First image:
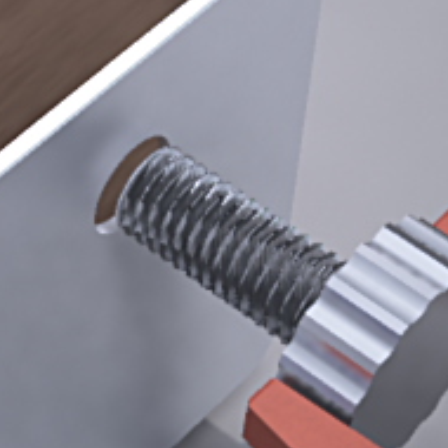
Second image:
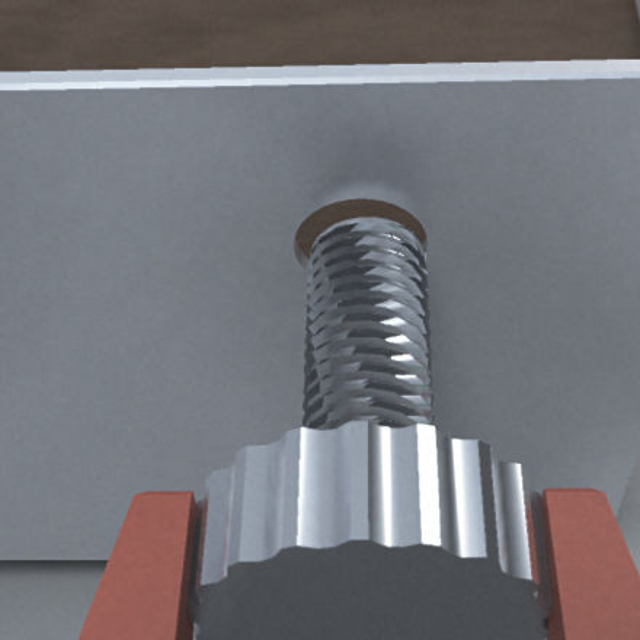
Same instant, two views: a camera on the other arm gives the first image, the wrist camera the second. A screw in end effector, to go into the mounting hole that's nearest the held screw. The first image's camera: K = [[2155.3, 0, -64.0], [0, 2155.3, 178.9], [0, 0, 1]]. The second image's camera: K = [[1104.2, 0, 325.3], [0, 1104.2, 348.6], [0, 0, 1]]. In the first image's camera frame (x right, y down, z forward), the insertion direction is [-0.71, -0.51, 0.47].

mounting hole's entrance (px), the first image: (132, 185)
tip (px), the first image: (145, 186)
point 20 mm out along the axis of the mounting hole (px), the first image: (266, 275)
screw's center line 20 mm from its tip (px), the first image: (279, 278)
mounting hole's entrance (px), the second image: (360, 246)
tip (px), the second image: (367, 255)
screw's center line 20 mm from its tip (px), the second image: (368, 420)
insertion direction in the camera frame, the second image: [0.01, -0.79, 0.61]
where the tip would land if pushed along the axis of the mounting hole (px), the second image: (367, 244)
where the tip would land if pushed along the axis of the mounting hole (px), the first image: (136, 180)
